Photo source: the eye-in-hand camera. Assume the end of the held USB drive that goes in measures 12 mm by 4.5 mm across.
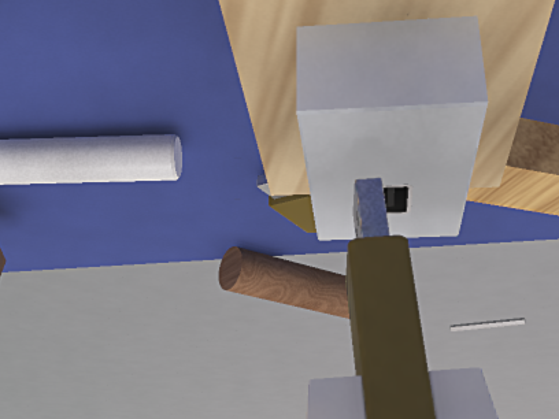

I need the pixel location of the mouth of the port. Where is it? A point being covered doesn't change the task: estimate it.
(395, 200)
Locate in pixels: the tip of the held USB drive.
(366, 195)
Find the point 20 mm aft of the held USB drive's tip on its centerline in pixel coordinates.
(380, 304)
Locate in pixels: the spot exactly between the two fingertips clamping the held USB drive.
(392, 384)
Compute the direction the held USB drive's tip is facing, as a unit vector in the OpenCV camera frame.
[-0.05, -0.86, 0.51]
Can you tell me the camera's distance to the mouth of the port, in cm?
17.1 cm
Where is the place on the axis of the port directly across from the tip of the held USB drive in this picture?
(398, 251)
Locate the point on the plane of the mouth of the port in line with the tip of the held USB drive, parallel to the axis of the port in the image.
(364, 137)
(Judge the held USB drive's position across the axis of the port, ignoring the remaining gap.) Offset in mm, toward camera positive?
27.0 mm
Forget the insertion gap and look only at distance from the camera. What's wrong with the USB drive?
Too close to the camera.
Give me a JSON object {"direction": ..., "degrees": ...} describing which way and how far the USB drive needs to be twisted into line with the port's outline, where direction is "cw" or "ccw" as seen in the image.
{"direction": "ccw", "degrees": 3}
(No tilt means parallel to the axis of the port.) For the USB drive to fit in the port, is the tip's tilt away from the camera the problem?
Yes
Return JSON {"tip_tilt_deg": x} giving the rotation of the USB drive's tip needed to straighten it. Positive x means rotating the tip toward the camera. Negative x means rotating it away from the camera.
{"tip_tilt_deg": 3}
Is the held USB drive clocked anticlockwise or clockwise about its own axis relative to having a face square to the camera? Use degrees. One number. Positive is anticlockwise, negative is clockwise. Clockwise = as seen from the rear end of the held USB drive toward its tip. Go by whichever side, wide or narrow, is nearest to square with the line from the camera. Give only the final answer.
-6
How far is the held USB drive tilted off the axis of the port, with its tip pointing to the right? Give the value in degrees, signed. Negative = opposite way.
-4
